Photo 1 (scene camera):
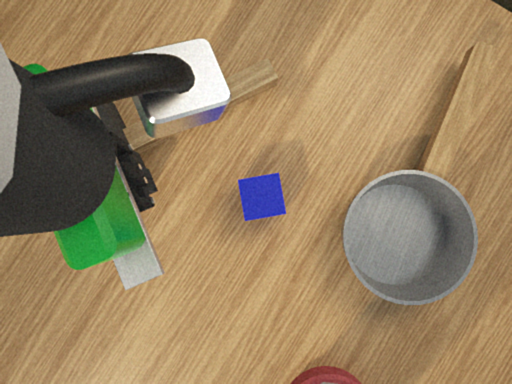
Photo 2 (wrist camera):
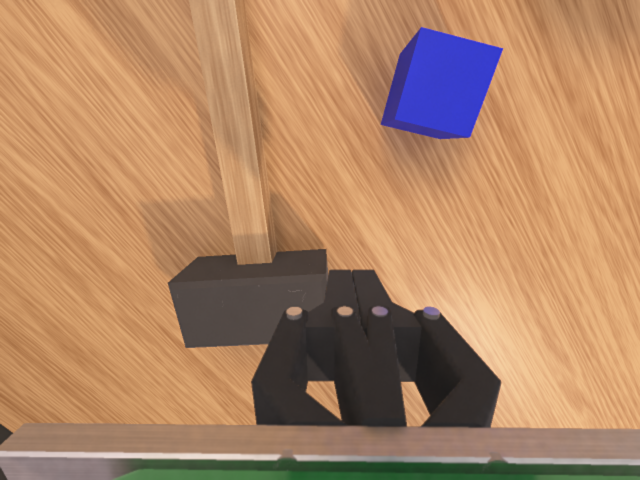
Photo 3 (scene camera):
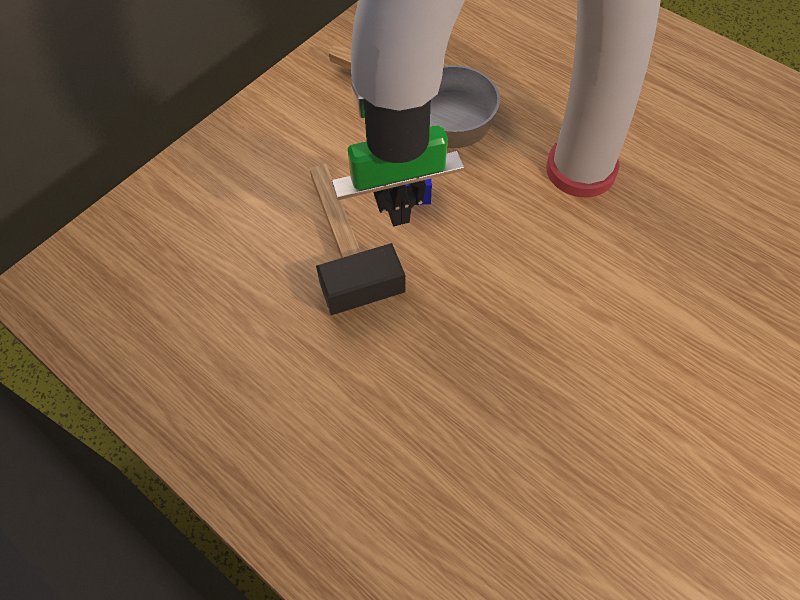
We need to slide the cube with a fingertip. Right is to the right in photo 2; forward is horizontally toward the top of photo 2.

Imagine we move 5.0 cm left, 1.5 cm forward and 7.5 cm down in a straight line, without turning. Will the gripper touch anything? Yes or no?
Yes
